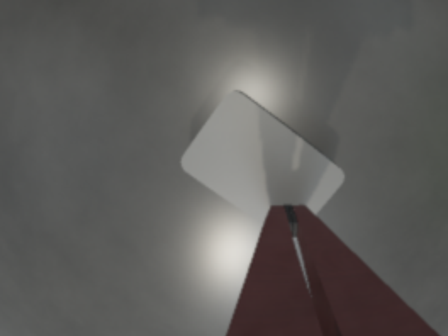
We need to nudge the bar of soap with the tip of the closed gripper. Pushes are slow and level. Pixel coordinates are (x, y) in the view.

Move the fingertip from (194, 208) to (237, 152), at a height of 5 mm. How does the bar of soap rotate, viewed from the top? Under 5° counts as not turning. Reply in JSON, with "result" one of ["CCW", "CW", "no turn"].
{"result": "CW"}
